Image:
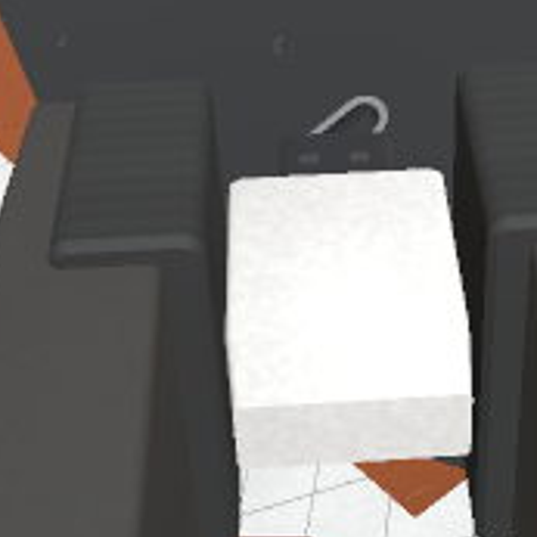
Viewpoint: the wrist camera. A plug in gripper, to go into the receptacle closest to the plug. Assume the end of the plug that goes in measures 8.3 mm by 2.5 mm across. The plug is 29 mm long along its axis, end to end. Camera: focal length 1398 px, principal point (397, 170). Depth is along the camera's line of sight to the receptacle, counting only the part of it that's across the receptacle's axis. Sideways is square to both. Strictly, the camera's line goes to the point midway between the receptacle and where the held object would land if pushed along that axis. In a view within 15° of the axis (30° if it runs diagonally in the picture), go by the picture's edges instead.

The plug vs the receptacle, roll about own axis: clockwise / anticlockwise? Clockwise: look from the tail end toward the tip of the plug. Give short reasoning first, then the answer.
Across its tip, its midline runs from (277, 147) to (387, 142)
Matched to the receptacle, that would run from (288, 172) to (377, 116)
So it's rolled about 34° clockwise
Final answer: clockwise
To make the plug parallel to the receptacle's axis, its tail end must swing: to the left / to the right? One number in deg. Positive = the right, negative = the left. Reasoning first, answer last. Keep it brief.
Tip at (332, 144)
20 mm back along its center line: (346, 330)
If it were straight, that would be at (407, 290)
The difference has a component of 72.4 px to the left
At about 15.99 px/mm, that's 72.4 / 15.99 = 4.5 mm
Its tail end leans asin(4.5 / 20) = 13° that way, so its tip points to the right
Final answer: +13
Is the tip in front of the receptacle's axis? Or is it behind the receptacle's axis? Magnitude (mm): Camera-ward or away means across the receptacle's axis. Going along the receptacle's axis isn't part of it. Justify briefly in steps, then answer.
Tip at (332, 144), receptacle at (334, 142)
Gap along the axis ≈ 4.5 mm
Pushed straight in, it lands at (319, 118)
Its miss has a component of 27.5 px toward the viewer
Scale that way ≈ 11.19 px/mm
Offset = 27.5 / 11.19 = 2.5 mm
Final answer: in front, 2.5 mm
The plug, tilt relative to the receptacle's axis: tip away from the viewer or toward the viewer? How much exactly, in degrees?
toward, 3°
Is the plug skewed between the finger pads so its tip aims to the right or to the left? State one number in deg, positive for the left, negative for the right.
0
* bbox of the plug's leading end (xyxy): [277, 129, 387, 160]
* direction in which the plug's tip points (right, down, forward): [-0.08, -0.60, 0.80]
